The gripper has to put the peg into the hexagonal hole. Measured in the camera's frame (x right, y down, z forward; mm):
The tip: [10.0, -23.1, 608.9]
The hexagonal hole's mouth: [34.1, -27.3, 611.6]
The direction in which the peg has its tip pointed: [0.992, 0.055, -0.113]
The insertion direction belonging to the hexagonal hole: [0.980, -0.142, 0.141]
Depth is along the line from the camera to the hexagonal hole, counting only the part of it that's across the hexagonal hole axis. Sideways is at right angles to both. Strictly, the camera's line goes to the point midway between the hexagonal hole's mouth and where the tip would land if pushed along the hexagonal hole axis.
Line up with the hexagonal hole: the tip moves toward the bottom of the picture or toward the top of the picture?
up
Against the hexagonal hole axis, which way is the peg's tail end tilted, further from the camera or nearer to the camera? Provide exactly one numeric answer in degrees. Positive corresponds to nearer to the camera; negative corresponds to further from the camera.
-15
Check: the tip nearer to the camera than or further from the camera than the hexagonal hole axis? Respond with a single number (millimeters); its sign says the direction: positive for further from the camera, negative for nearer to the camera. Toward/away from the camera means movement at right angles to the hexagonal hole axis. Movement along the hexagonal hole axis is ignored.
0.8
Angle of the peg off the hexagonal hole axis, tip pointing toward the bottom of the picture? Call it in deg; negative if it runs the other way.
11
